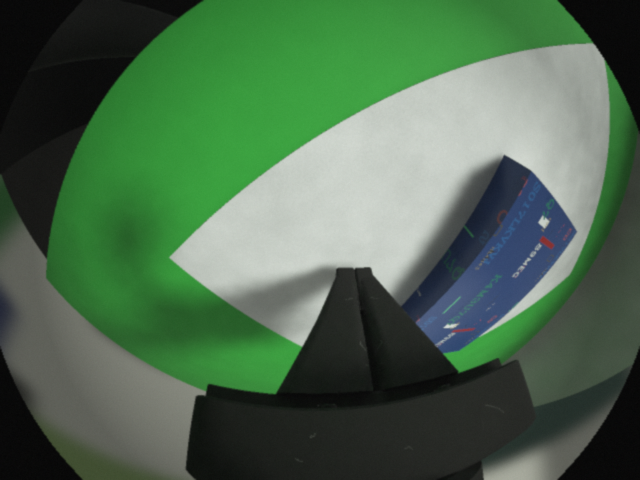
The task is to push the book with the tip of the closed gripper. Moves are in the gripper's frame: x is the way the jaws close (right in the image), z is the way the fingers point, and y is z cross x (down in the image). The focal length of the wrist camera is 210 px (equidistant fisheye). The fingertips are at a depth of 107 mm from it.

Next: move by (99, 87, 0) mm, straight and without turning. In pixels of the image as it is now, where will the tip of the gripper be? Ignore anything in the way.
(439, 329)

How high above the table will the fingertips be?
6 mm

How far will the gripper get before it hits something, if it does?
About 45 mm

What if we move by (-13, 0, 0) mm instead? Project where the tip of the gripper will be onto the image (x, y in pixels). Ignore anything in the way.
(327, 273)
